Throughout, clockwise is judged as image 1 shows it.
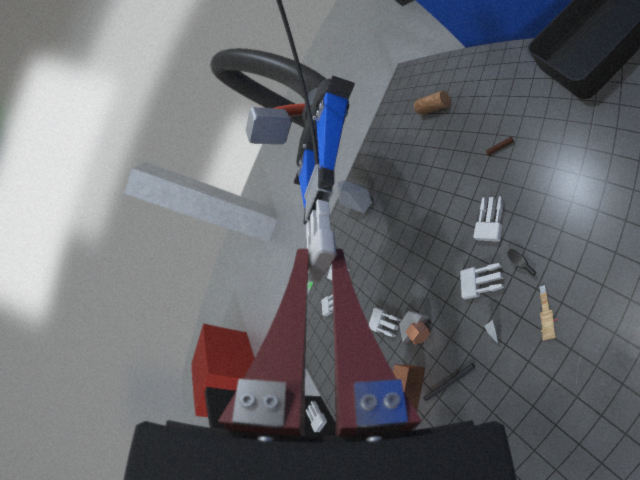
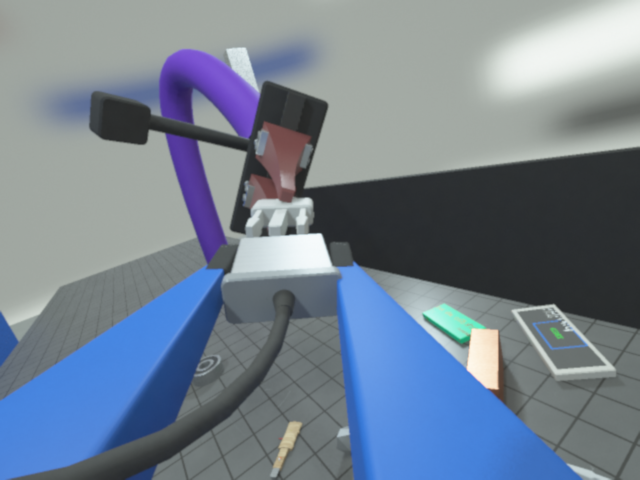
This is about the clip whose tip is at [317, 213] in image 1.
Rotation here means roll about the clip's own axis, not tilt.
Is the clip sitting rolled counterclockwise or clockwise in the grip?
clockwise
